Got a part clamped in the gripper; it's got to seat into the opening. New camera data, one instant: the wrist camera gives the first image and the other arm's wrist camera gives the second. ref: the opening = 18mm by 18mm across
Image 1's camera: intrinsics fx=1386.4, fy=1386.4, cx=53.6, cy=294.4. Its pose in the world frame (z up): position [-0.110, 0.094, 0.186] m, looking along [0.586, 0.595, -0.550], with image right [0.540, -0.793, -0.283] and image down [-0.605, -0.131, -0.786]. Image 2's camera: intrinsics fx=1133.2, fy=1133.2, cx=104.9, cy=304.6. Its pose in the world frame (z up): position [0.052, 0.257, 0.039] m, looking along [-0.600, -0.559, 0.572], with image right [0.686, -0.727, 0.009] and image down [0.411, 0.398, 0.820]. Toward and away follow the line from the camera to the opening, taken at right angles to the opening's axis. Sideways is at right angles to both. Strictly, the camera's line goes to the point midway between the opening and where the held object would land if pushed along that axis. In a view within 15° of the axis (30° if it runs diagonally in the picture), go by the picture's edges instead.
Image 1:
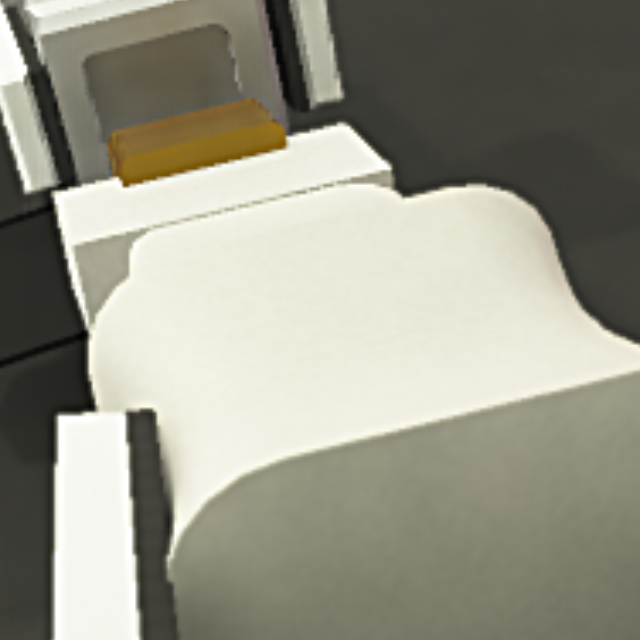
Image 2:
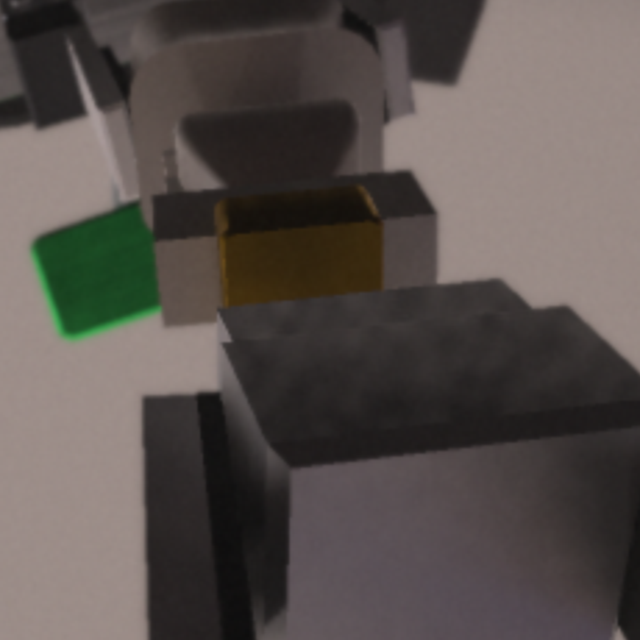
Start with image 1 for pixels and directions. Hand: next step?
Swing the part's rear end 8.6 deg to the left, pivoting on its tip. Roll it 3.6 deg anticlockwise, as seen from its rear end. Move the part 1.3 mm to the left and 2.0 mm toward the viewer. Then guide it straight in.

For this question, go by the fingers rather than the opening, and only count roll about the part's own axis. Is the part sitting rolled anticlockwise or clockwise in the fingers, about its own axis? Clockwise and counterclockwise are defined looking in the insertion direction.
Anticlockwise
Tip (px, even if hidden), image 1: (194, 185)
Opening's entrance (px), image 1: (168, 108)
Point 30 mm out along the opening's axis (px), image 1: (186, 208)
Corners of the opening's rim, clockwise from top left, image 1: (77, 57), (225, 20), (255, 158), (114, 192)
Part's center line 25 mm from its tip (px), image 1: (253, 278)
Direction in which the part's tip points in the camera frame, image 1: [-0.13, -0.42, 0.90]
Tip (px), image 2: (304, 297)
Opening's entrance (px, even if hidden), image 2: (353, 416)
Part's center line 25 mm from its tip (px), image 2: (277, 208)
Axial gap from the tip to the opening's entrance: 20.0 mm
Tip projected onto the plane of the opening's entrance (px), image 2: (366, 395)
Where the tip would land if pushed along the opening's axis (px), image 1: (181, 122)

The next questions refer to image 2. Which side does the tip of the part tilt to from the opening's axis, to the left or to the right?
Left

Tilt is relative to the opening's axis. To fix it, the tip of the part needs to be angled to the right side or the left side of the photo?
It needs to be angled to the right side.
